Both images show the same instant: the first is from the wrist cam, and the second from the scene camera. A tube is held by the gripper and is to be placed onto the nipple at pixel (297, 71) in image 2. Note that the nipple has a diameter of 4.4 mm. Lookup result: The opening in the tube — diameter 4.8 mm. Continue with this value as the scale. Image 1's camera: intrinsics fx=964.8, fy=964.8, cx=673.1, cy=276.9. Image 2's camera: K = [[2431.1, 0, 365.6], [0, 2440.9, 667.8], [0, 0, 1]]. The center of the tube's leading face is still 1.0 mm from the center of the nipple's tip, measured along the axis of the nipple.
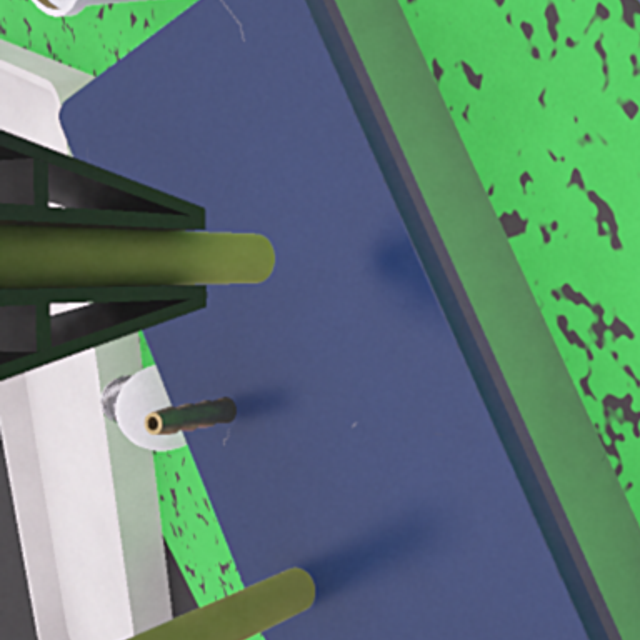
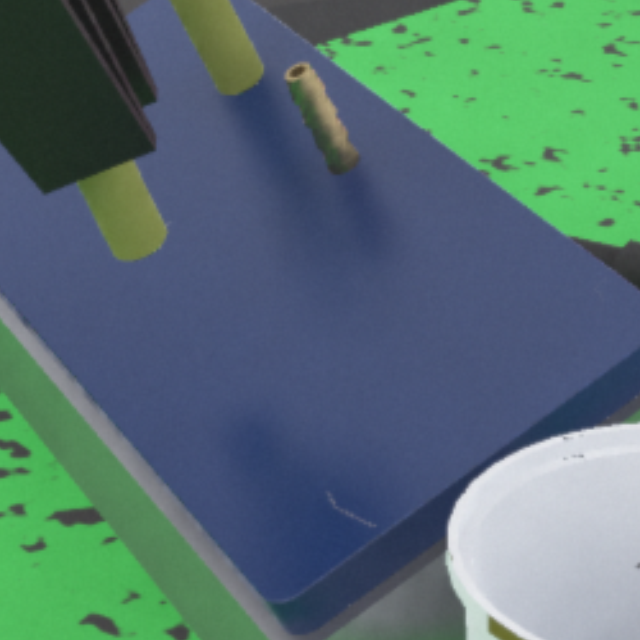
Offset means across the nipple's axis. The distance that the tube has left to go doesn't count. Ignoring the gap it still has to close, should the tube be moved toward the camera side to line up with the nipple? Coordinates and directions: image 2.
No
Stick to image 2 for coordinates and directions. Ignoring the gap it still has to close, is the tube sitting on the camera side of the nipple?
Yes
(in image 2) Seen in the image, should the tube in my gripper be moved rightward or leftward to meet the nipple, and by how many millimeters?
Rightward, 26.6 mm
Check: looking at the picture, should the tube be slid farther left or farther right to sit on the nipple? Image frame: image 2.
Farther right
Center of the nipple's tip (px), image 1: (152, 423)
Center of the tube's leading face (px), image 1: (257, 258)
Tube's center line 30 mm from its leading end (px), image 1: (53, 257)
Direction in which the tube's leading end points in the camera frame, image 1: [0.38, -0.01, 0.93]
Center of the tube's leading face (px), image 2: (140, 243)
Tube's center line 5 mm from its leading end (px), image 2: (124, 209)
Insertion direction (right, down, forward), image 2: [0.39, 0.63, 0.68]
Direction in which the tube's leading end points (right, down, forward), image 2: [0.32, 0.65, 0.69]
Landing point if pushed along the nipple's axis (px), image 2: (144, 249)
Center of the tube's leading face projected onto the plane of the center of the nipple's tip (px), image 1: (262, 258)
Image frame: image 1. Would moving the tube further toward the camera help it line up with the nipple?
No
